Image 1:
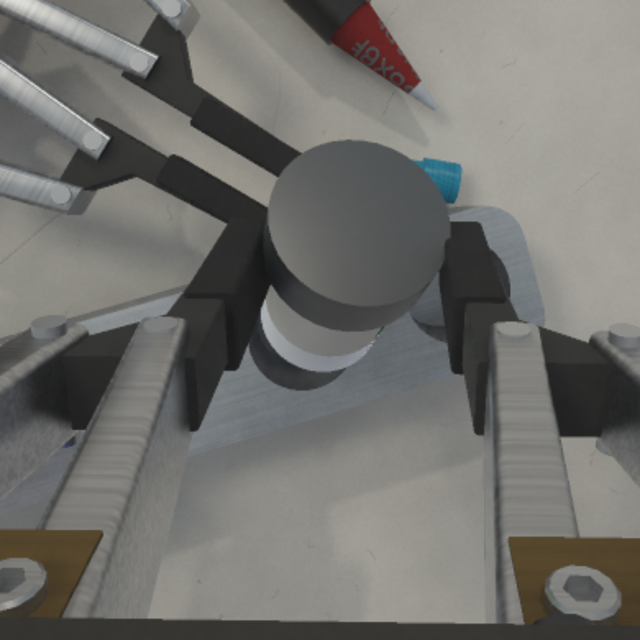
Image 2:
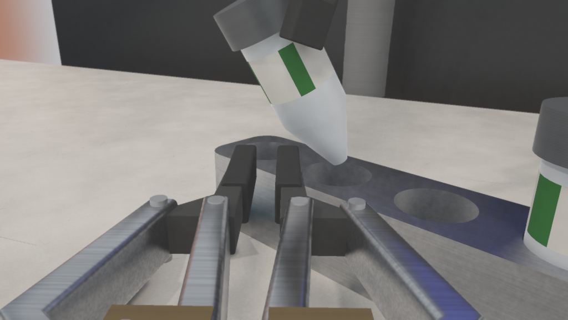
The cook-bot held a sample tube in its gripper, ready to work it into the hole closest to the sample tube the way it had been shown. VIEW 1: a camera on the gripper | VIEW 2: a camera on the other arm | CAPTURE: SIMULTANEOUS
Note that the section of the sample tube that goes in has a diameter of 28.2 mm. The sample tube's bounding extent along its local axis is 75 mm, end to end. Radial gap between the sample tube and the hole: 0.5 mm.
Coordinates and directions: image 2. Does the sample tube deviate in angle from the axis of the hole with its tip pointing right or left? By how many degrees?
27° right
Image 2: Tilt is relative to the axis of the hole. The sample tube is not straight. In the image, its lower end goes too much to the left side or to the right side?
right
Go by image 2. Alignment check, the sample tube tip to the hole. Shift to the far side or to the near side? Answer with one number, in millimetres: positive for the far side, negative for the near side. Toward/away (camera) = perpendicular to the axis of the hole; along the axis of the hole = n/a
-2.1
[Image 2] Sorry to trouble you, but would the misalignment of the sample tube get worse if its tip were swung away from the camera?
Yes
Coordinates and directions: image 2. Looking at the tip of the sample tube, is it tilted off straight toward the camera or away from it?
Away
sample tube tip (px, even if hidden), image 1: (307, 347)
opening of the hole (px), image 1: (302, 337)
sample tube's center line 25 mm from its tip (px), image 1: (321, 314)
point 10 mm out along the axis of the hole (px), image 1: (301, 343)
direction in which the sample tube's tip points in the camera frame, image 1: [-0.22, 0.42, 0.88]
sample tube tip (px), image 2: (339, 160)
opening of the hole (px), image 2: (337, 173)
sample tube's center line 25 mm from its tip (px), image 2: (314, 110)
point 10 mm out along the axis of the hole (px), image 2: (338, 150)
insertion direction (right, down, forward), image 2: [-0.01, 0.94, 0.33]
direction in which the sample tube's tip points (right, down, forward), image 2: [0.46, 0.80, 0.39]
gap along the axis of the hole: 5.1 mm
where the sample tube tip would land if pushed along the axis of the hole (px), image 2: (338, 171)
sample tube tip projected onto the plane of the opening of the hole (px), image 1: (307, 343)
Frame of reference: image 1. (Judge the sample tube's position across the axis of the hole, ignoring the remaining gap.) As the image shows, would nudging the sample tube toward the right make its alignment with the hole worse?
Yes
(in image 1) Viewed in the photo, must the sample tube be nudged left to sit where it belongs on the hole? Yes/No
Yes
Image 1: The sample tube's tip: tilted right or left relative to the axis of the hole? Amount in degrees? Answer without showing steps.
8° left
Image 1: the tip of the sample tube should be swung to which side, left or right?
right
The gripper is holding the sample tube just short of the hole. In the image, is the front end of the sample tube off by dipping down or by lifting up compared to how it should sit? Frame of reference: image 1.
down
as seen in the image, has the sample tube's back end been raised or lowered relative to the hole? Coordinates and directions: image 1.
it's been raised.
